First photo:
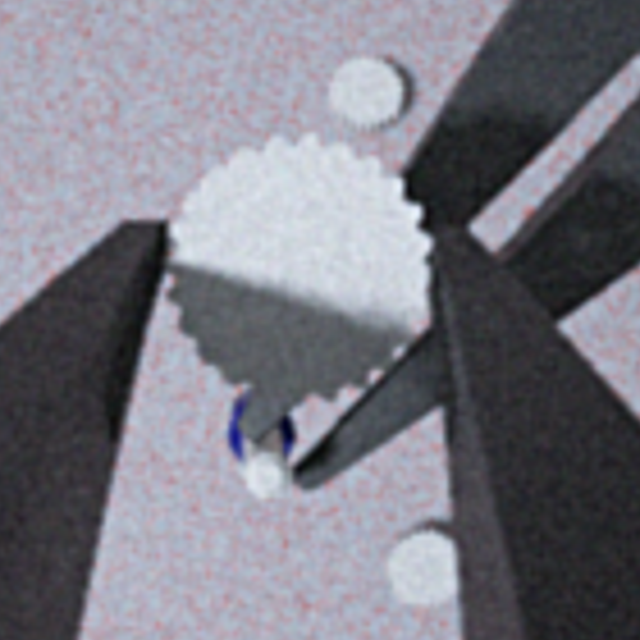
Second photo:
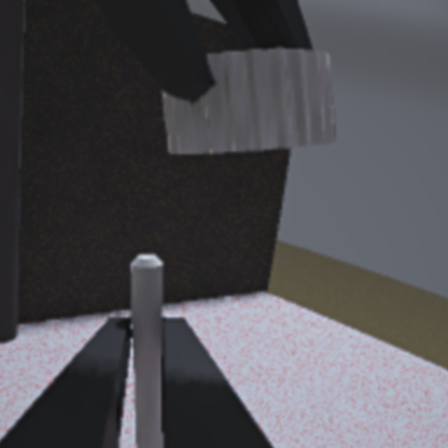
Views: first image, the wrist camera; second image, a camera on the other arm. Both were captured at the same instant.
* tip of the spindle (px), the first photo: (268, 477)
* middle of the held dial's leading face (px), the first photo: (283, 271)
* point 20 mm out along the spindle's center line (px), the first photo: (272, 497)
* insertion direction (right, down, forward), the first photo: [-0.11, 0.10, 0.99]
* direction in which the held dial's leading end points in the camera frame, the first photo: [-0.22, 0.04, 0.97]
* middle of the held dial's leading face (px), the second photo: (252, 145)
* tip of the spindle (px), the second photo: (146, 256)
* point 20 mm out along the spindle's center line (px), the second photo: (145, 169)
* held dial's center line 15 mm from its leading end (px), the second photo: (244, 63)
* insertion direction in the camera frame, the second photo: [0.00, 0.94, 0.34]
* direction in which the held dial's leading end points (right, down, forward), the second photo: [0.11, 0.92, 0.37]
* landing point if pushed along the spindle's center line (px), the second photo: (248, 282)
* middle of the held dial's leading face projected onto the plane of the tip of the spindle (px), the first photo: (277, 281)
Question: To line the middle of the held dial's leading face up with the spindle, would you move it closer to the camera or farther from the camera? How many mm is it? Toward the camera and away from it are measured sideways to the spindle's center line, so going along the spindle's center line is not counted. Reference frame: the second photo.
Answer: farther, 21 mm
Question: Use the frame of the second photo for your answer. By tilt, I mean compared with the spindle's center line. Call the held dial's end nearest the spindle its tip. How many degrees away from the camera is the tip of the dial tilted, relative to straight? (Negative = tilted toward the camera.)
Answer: 2°
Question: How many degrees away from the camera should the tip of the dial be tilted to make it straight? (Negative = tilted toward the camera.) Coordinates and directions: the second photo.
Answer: -2°
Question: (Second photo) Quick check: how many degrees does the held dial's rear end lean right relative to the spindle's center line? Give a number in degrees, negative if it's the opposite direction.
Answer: -6
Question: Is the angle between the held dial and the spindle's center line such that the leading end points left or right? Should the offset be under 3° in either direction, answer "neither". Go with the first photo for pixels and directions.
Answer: left
